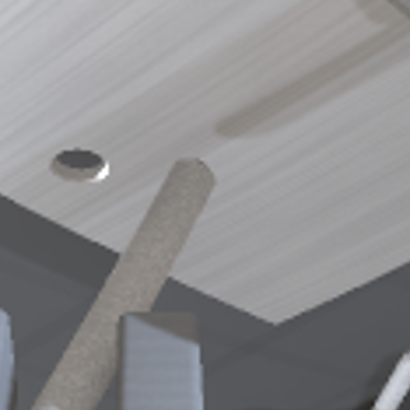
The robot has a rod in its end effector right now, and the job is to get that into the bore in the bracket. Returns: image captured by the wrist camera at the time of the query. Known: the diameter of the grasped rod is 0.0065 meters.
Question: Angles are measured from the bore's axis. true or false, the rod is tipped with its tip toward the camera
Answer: false
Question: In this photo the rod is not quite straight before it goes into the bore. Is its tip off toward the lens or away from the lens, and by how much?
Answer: Away from the lens, 2°
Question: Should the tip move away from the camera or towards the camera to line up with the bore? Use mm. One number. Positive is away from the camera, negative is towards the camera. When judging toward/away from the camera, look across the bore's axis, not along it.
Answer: 5.7
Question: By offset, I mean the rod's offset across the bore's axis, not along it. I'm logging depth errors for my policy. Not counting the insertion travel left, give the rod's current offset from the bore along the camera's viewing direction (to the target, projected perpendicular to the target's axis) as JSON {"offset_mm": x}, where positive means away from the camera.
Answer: {"offset_mm": -5.7}
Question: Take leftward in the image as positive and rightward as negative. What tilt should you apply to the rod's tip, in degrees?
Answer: 24°
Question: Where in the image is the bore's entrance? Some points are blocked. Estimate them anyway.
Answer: (79, 166)
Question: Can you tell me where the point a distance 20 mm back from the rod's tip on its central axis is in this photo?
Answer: (136, 279)
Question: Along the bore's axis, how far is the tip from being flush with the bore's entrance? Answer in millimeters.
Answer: 4.3 mm
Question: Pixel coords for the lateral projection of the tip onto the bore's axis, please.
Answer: (77, 191)
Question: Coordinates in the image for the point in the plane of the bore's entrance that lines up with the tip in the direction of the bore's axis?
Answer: (196, 144)
